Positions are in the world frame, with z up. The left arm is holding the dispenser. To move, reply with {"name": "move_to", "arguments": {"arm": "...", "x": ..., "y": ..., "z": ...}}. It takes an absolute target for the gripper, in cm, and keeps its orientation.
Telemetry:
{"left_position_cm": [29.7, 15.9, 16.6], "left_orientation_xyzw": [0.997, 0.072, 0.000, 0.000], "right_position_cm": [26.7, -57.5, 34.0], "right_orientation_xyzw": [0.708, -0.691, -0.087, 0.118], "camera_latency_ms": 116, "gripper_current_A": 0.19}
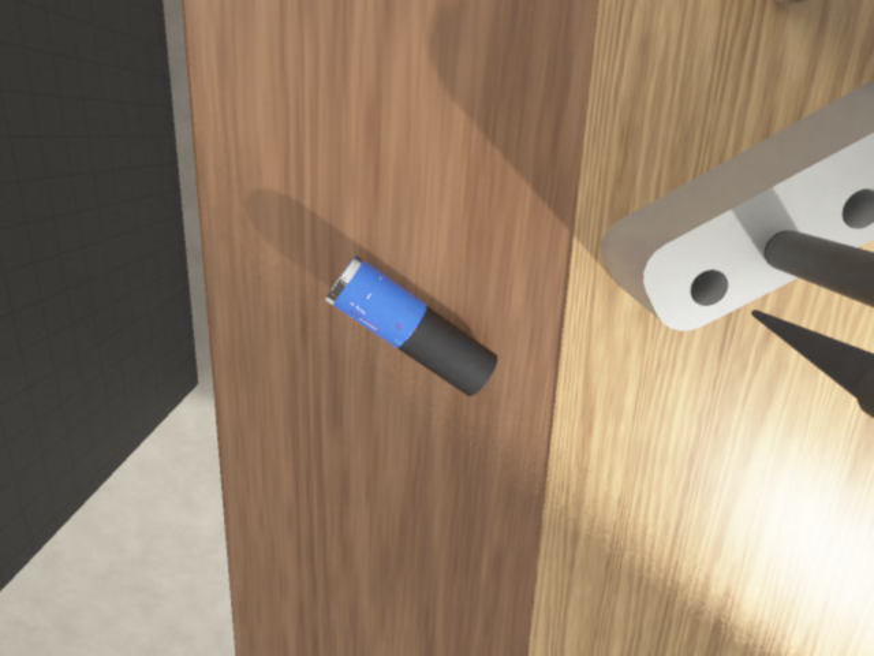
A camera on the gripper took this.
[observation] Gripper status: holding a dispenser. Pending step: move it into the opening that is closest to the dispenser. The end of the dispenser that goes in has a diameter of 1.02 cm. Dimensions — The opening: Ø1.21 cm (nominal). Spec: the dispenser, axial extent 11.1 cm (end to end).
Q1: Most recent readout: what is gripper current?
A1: 0.19 A
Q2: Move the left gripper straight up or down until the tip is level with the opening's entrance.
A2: {"name": "move_to", "arguments": {"arm": "left", "x": 29.7, "y": 15.9, "z": 14.0}}
